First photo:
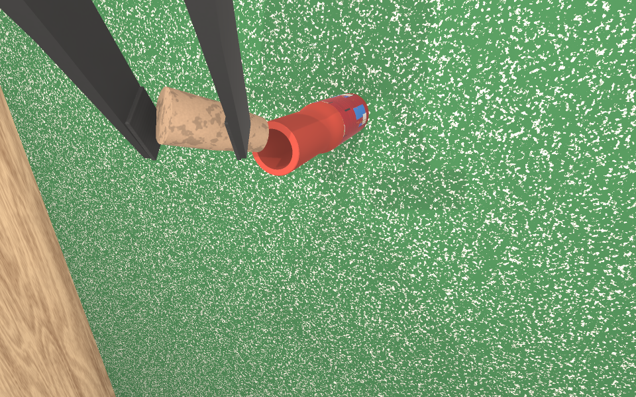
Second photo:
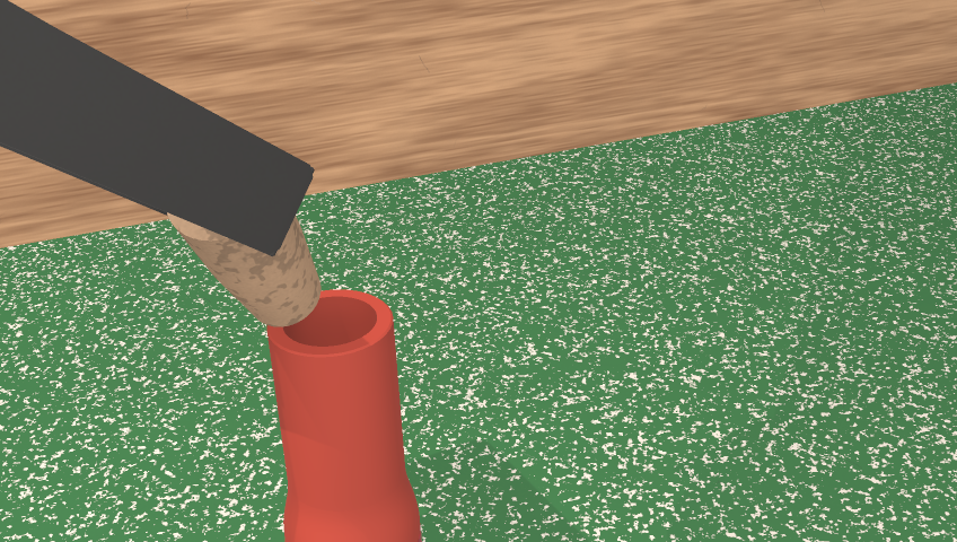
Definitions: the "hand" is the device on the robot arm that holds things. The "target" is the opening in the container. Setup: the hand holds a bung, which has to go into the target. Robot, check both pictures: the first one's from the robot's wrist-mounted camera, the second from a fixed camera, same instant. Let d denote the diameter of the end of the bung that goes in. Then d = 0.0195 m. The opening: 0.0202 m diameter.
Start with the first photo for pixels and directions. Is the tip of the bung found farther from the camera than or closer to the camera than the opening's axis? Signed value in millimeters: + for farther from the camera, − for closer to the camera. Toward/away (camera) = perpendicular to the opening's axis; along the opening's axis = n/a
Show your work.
The first photo: tip at (259, 134), opening at (273, 149)
The second photo: tip at (284, 293), opening at (330, 320)
Let g be the gap along the axis, d the offset away from the first photo's camera, and s the offset downward in the first photo
s ≈ -8.9 mm
In the first photo it looks 3.0 mm out along the axis: 0.57 g + 0.82 d + 0.04 s = 3.0
In the second photo it looks 6.7 mm out along the axis: 0.85 g - 0.42 d + 0.31 s = 6.7
Solving: g = 9.8 mm, d = -2.7 mm
Answer: -2.7

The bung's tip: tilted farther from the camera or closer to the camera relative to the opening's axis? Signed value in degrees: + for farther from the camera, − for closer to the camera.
-18

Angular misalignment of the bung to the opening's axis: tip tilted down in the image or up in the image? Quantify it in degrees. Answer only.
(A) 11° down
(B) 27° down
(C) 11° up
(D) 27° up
B

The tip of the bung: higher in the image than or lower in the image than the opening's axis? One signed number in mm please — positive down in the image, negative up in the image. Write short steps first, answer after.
Tip at (259, 134), opening at (273, 149)
Gap along the axis ≈ 9.8 mm
Pushed straight in, it lands at (270, 130)
Its miss has a component of 18.9 px up in the image
Scale that way ≈ 2.13 px/mm
Offset = 18.9 / 2.13 = 8.9 mm
Answer: -8.9

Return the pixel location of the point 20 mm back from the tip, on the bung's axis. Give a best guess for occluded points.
(216, 126)

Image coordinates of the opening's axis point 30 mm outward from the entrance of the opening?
(235, 167)

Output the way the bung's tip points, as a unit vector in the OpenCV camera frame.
[0.73, 0.03, 0.68]

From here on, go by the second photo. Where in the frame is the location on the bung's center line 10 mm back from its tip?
(270, 270)

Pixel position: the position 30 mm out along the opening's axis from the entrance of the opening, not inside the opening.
(316, 195)

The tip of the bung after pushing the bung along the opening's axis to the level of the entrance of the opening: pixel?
(289, 333)
